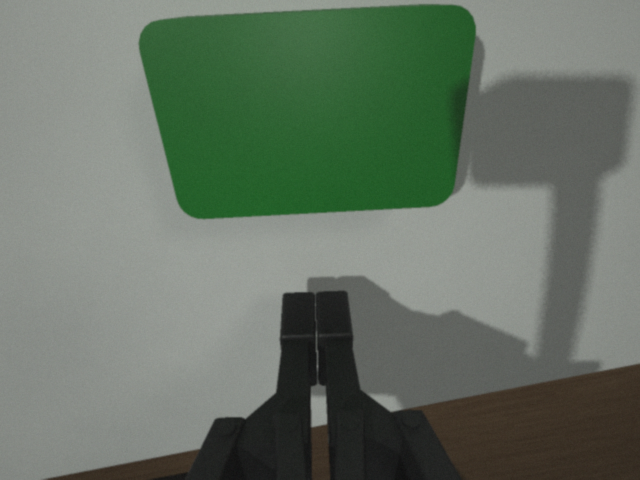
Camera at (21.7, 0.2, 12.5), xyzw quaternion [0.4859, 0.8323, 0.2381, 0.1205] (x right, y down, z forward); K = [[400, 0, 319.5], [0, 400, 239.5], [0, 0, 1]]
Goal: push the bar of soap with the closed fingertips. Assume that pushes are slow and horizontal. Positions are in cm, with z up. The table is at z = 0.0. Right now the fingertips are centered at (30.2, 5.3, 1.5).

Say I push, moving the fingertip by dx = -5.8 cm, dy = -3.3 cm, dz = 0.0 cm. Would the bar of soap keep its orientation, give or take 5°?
Yes.

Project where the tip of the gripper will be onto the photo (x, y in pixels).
(316, 133)

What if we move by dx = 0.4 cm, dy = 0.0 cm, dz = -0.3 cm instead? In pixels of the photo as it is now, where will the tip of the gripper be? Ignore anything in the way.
(310, 318)

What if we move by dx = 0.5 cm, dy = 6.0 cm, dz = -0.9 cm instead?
(431, 361)

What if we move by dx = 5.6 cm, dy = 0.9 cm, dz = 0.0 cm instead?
(269, 411)
